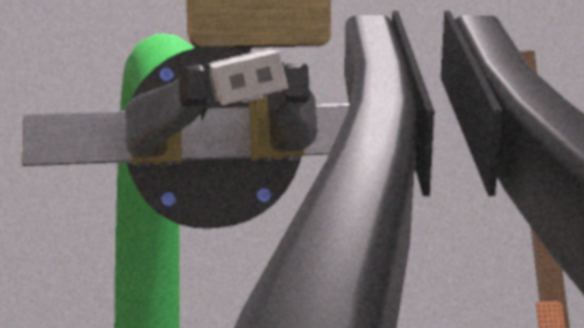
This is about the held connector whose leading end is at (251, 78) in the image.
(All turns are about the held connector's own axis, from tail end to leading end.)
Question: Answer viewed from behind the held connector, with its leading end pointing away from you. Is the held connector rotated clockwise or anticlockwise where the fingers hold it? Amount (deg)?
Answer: Clockwise, 12°
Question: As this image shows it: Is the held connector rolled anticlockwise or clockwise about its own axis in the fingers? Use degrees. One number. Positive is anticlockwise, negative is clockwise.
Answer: +12
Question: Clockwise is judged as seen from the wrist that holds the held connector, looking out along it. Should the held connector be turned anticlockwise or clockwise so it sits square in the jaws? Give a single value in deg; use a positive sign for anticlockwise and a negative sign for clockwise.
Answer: +12
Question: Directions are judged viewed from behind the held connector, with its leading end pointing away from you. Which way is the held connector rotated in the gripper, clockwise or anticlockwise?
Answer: Clockwise
